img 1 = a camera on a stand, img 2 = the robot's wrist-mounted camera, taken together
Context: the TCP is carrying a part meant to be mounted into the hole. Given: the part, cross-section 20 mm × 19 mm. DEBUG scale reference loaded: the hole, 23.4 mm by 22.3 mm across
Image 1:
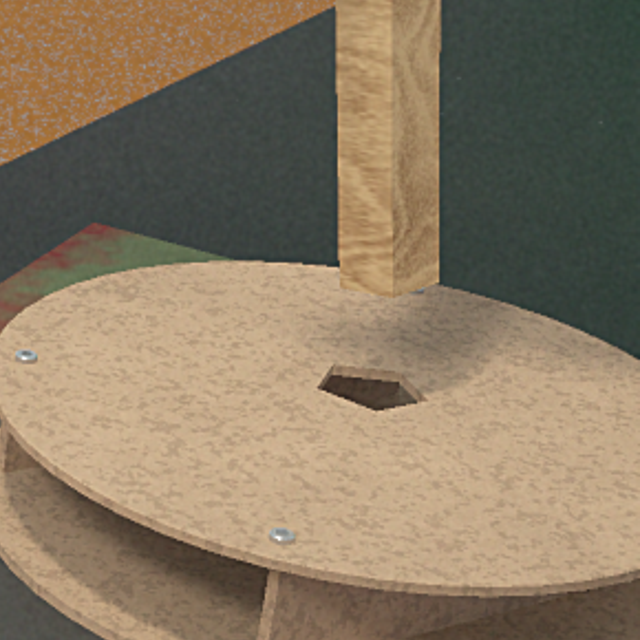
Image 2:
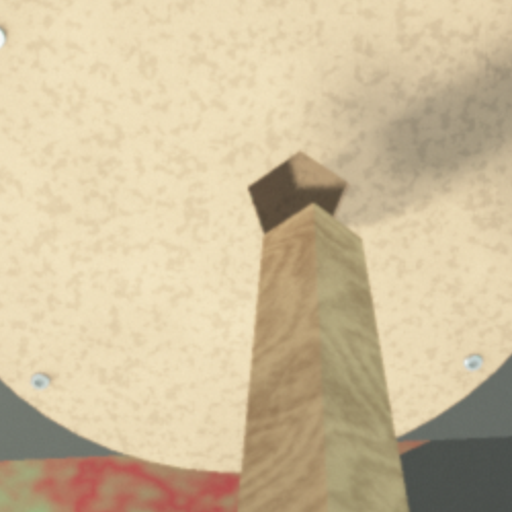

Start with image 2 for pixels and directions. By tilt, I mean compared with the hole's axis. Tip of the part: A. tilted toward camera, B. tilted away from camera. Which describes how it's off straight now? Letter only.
B
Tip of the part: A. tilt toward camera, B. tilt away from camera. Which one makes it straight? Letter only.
A
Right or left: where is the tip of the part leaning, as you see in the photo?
right
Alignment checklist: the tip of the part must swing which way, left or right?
left
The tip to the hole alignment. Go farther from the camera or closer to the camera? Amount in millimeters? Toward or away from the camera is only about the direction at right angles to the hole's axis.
farther, 0.7 mm
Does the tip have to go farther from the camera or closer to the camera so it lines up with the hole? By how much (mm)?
farther, 0.7 mm
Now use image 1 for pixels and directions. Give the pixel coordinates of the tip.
x=387, y=279
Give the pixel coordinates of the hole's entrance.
x=370, y=387
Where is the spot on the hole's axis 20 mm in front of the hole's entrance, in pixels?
x=387, y=301
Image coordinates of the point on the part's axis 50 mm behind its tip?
x=386, y=47
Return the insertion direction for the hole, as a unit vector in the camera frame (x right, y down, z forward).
[-0.06, 0.90, 0.44]
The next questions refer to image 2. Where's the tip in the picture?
x=311, y=251
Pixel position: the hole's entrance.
x=298, y=200
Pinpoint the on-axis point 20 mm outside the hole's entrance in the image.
x=310, y=243
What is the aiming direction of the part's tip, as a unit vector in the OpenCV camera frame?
[0.06, -0.42, 0.91]
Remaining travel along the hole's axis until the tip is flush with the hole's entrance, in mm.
24.7 mm
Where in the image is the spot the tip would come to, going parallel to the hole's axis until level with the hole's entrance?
x=296, y=198
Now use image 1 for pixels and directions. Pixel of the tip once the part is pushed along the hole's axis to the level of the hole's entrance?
x=367, y=386
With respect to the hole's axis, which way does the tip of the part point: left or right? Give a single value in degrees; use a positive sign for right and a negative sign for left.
+10
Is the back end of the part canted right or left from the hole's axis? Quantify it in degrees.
left, 10°
